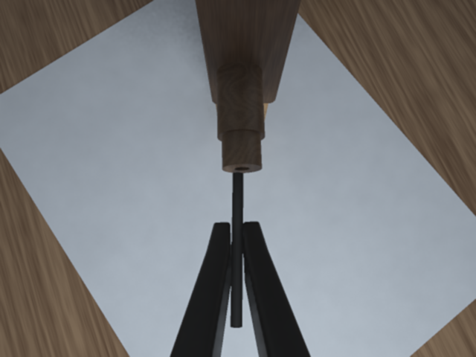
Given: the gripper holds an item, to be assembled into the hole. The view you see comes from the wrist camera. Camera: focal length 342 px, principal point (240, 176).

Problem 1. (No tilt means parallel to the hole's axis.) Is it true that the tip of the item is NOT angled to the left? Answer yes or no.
yes
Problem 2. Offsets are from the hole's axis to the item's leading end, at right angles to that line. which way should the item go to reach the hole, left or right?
right
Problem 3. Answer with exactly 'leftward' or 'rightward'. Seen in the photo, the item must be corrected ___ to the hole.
rightward
